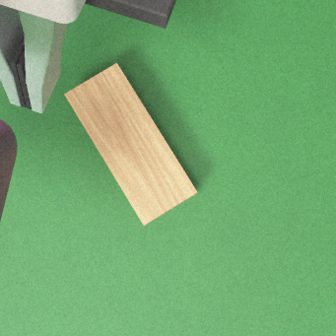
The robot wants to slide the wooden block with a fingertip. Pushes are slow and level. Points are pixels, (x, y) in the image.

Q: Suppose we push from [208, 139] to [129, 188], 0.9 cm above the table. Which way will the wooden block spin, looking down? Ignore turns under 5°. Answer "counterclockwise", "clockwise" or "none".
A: clockwise
